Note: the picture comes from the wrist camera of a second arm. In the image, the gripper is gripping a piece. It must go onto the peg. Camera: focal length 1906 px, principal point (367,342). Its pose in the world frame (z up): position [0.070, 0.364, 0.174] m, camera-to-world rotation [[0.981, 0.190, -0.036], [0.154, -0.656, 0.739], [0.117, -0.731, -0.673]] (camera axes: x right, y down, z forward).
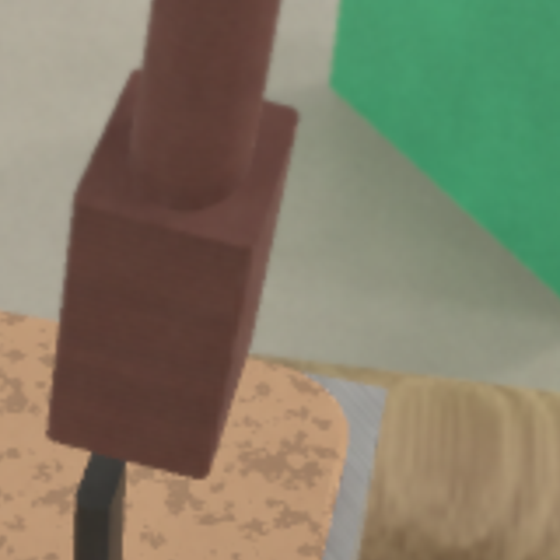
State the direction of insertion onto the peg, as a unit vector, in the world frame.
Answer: [0.00, 0.00, -1.00]

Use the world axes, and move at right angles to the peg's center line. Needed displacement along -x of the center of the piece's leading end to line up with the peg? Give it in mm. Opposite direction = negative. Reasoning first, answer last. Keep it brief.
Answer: Move right ≈ -2.8 mm, along [0.98, 0.21, 0.00]
Move to the far side ≈ -0.6 mm, along [-0.21, 0.98, 0.00]
x: -2.8 × 0.98 + -0.6 × -0.21 = -2.6 mm
=> 2.6

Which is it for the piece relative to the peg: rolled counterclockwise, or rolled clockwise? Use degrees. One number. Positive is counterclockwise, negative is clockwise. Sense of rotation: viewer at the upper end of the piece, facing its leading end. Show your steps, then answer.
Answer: Across its leading end, its midline runs from (73,369) to (230,410)
Matched to the peg, that would run from (73,370) to (230,410)
So it's rolled about 1° clockwise
=> -1

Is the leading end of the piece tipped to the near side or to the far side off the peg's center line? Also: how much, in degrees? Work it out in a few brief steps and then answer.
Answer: If it were straight, the piece would be seen about 46° from end-on
It's seen about 45° from end-on
Its upper end leans 46 - 45 = 1° to the near side, so its leading end points to the far side
=> far side, 1 deg

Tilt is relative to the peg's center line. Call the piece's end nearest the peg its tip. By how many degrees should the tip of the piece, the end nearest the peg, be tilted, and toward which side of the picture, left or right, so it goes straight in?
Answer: 4° to the right

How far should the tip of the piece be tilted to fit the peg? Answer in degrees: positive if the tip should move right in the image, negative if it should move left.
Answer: +4°

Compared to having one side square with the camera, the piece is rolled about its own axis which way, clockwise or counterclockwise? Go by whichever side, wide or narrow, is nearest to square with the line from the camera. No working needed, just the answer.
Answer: clockwise

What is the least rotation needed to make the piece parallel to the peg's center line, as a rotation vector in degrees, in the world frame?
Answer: [0, -4, 0]

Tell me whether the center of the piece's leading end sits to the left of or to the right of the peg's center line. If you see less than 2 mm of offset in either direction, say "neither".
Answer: right

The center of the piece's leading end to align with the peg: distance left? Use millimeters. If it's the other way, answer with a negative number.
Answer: 2.8

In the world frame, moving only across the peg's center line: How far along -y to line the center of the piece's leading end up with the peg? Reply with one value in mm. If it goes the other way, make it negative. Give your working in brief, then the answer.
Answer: Move right ≈ -2.8 mm, along [0.98, 0.21, 0.00]
Move to the far side ≈ -0.6 mm, along [-0.21, 0.98, 0.00]
y: -2.8 × 0.21 + -0.6 × 0.98 = -1.2 mm
=> 1.2

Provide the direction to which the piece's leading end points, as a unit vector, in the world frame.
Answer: [-0.08, 0.00, -1.00]

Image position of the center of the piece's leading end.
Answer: (151,390)

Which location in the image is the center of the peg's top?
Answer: (101,478)

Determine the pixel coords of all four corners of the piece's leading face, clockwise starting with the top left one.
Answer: (102,301), (252,341), (206,486), (42,443)

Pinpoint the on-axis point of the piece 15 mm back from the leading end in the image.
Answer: (184,194)

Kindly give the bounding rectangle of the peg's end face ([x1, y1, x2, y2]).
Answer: [75, 447, 126, 510]

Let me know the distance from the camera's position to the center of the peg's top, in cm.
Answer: 11.7 cm

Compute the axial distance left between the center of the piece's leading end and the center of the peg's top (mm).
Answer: 7.1 mm

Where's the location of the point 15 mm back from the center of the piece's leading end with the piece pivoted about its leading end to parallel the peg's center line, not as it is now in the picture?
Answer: (163,189)

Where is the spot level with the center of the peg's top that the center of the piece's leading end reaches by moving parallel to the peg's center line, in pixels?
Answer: (147,473)
